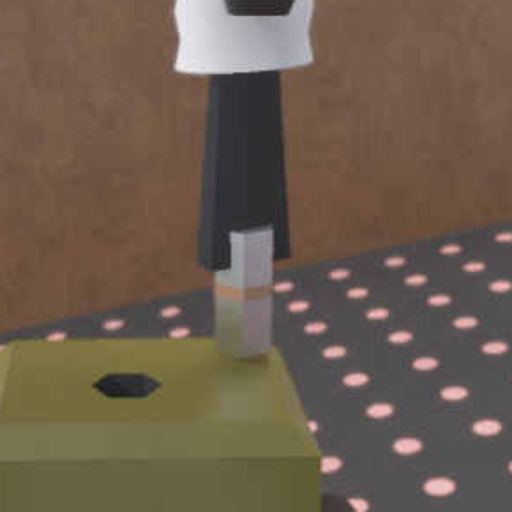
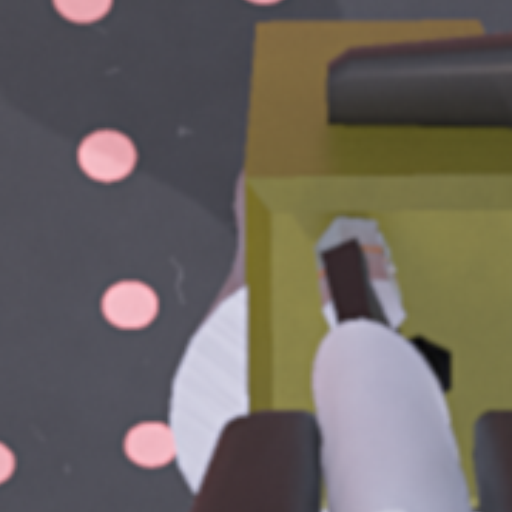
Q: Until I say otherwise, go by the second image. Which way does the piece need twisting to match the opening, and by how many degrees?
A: Clockwise, 23°
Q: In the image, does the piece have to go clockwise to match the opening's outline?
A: Yes.
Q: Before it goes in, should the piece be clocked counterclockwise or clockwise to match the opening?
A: clockwise
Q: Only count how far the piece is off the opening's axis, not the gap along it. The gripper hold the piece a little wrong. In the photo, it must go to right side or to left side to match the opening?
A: Right side
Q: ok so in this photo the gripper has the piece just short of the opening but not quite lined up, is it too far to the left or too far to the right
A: too far to the left
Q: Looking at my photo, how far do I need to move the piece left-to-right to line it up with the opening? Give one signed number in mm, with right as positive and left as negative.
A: +4 mm
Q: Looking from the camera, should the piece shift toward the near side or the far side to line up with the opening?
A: Far side
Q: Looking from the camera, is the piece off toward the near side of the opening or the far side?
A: Near side
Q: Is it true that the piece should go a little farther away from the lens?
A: Yes
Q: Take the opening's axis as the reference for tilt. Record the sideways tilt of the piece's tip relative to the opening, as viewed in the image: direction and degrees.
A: Left, 2°
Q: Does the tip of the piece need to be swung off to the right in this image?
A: Yes.
